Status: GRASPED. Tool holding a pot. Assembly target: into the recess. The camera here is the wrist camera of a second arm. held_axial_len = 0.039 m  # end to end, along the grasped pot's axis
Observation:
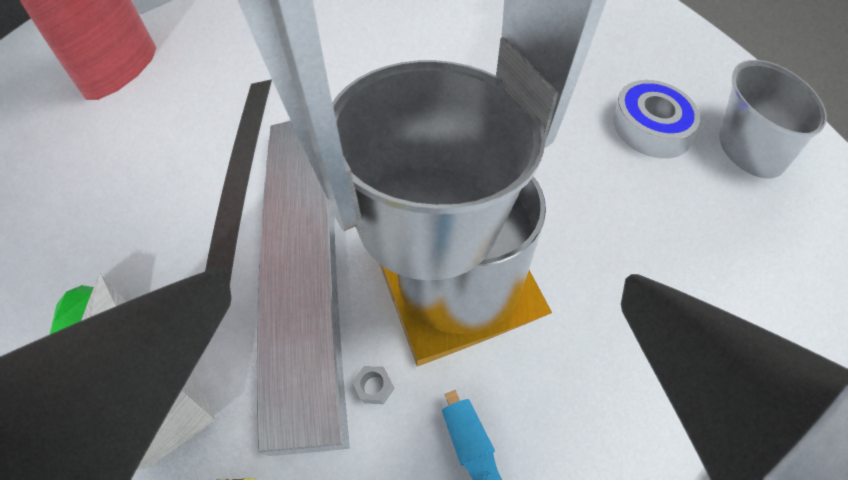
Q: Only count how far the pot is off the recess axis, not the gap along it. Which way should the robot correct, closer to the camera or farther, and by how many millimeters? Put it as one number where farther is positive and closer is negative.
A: +9.7 mm
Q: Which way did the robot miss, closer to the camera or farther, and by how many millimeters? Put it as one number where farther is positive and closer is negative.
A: -9.7 mm
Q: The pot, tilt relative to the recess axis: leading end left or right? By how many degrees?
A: left, 3°
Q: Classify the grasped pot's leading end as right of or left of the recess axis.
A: left
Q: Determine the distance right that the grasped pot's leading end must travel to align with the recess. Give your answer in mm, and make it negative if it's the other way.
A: 12.3
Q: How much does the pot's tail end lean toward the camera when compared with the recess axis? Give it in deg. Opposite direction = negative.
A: 0
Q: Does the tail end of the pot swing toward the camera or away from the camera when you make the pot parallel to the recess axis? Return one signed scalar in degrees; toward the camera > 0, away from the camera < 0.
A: 0
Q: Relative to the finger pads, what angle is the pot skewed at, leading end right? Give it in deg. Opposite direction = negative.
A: -5
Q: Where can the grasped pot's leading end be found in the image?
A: (428, 218)
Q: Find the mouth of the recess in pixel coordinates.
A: (468, 198)
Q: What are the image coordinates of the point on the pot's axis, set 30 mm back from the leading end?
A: (433, 147)
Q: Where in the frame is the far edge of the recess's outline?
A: (469, 147)
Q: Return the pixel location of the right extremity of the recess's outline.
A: (540, 202)
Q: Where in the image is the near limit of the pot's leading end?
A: (423, 279)
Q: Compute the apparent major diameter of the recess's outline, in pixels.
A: 145 px
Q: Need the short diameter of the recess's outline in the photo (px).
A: 112 px
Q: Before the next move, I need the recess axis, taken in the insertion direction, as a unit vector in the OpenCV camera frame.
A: [0.01, 0.57, 0.82]
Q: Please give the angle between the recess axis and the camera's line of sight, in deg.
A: 40°
